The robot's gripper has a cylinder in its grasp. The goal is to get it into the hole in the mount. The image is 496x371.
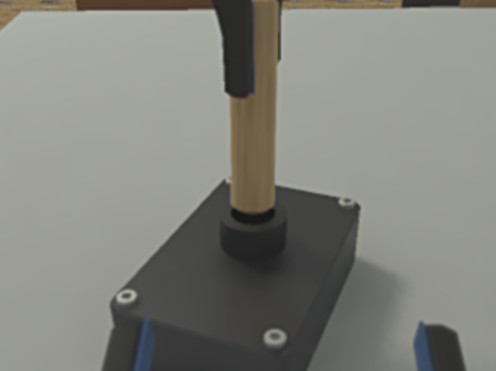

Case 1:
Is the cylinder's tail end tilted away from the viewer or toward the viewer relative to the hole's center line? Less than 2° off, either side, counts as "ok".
away
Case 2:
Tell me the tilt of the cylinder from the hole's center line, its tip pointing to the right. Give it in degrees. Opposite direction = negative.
-0.6
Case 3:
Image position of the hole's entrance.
[253, 212]
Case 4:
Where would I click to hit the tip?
[252, 205]
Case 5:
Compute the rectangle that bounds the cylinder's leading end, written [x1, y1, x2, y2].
[235, 198, 270, 213]
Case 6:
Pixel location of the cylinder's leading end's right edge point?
[270, 205]
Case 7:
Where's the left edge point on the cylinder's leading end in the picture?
[235, 205]
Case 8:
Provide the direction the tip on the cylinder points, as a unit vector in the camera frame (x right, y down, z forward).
[-0.02, 0.88, 0.48]
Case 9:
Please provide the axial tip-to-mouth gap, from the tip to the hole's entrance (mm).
1.2
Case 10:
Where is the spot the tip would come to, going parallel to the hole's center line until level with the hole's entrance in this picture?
[252, 208]
